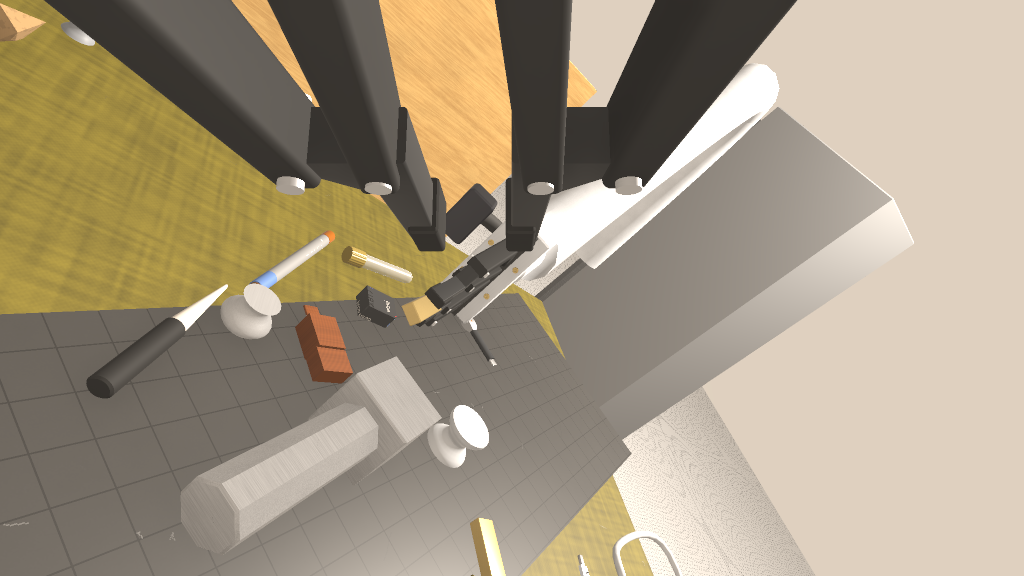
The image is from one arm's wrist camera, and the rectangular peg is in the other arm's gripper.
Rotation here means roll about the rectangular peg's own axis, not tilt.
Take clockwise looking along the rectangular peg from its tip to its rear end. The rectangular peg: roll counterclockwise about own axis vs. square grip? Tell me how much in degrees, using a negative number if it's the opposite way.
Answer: -20
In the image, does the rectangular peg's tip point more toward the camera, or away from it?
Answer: Toward
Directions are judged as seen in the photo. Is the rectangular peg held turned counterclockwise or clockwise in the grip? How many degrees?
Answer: Clockwise, 20°
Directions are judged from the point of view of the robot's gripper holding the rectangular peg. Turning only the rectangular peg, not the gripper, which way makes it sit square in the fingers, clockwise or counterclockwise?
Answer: Clockwise
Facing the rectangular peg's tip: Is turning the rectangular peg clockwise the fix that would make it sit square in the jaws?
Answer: No
